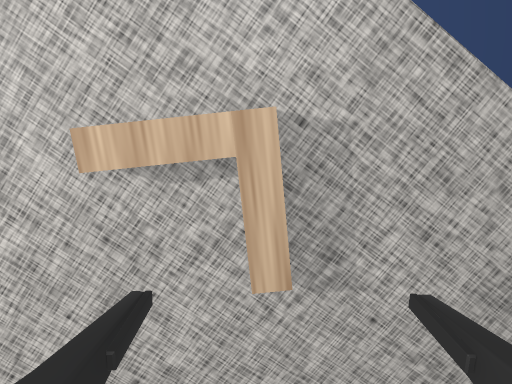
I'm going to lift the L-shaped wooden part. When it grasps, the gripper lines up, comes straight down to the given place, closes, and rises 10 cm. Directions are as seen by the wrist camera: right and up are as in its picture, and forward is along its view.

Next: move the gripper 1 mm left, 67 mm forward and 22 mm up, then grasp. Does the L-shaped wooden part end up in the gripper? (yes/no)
yes

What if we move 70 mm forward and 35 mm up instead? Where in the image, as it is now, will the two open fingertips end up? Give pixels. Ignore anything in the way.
(194, 189) and (346, 191)

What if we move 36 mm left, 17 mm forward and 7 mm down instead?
(71, 299) and (290, 301)
